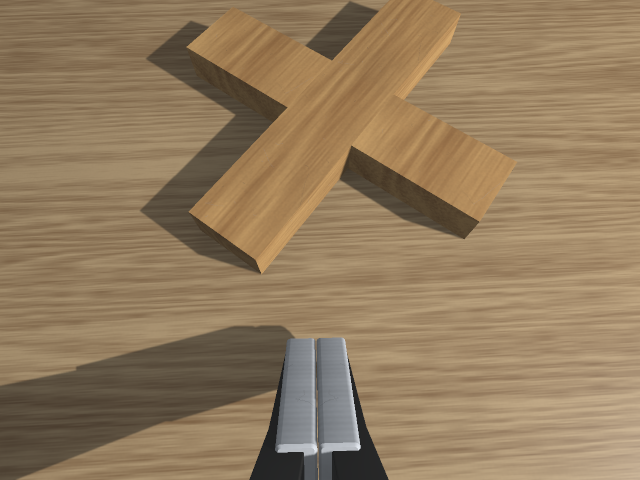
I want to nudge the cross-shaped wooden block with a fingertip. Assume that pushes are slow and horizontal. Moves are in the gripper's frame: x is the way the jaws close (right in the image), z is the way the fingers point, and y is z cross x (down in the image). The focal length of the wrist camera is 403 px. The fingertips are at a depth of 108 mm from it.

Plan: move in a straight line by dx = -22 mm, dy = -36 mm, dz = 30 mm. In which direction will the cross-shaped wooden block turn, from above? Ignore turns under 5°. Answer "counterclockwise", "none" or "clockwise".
clockwise

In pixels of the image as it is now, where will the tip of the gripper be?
(243, 204)
